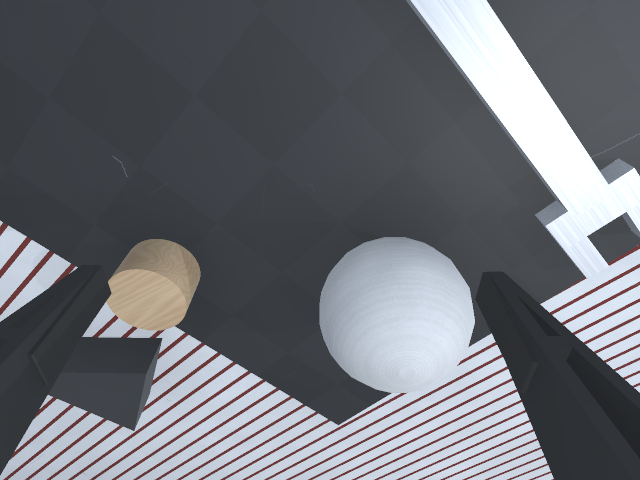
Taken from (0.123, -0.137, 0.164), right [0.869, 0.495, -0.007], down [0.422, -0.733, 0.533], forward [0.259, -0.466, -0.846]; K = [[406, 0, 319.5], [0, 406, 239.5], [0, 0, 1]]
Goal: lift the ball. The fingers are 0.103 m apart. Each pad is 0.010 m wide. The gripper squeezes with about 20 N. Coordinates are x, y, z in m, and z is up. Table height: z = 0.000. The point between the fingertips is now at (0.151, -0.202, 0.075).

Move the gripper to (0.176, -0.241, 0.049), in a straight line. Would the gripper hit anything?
Yes.

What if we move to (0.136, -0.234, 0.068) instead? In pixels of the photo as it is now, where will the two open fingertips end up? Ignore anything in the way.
(46, 315) and (367, 320)

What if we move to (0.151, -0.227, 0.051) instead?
(120, 286) and (409, 290)
